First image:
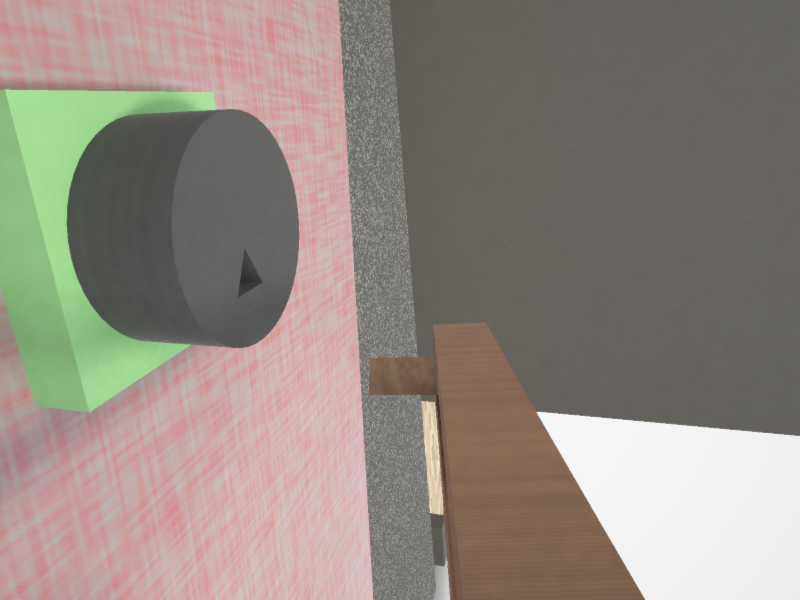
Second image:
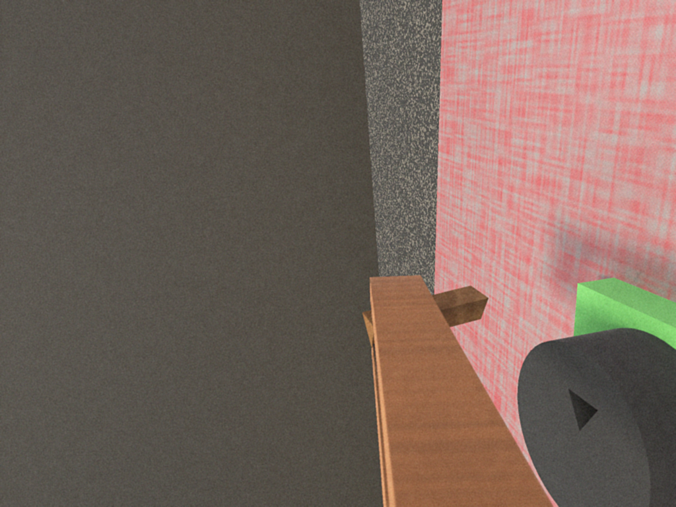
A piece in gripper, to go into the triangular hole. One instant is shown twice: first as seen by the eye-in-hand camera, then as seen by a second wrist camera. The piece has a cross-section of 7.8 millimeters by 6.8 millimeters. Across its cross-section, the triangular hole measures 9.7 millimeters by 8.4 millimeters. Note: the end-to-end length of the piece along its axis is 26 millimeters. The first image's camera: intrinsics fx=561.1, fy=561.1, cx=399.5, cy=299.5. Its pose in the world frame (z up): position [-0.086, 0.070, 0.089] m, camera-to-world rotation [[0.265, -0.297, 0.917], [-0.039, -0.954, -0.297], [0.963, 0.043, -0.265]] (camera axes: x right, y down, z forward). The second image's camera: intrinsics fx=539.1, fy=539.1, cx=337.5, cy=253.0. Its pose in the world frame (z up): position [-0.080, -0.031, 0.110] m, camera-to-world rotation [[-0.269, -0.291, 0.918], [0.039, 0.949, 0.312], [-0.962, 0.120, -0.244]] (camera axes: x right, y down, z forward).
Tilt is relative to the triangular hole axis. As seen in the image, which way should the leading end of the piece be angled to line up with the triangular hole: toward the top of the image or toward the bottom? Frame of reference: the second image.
bottom
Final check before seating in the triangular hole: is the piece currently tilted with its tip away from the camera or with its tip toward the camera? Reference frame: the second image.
It is tilted with its tip 4° toward the camera.
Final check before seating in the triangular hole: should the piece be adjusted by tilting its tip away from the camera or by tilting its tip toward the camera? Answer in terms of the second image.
It should be adjusted by tilting its tip 4° away from the camera.
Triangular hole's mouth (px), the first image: (248,276)
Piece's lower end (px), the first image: (372,377)
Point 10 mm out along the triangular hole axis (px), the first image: (295,277)
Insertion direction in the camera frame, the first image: [-0.96, -0.04, 0.26]
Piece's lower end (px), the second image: (479,300)
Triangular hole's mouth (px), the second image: (581,409)
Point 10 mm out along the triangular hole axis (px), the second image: (542,418)
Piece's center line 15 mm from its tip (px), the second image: (417,316)
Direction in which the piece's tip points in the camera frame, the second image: [0.96, -0.21, 0.20]
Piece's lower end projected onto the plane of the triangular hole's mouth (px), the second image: (558,288)
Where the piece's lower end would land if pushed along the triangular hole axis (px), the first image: (288,370)
